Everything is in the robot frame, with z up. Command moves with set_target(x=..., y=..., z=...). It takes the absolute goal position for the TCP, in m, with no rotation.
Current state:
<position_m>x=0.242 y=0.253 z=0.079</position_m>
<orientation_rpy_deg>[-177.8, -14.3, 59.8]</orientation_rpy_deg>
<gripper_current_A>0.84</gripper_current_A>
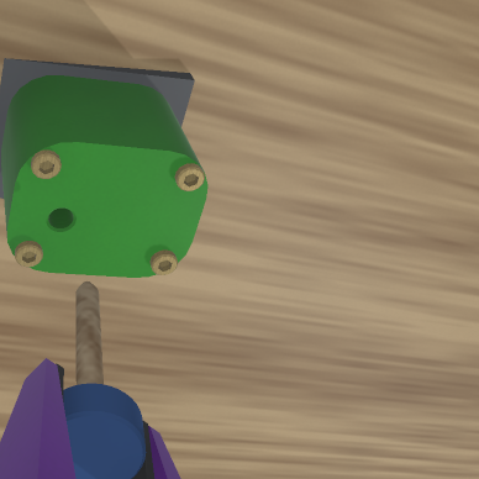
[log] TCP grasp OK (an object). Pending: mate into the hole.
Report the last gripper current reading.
0.84 A
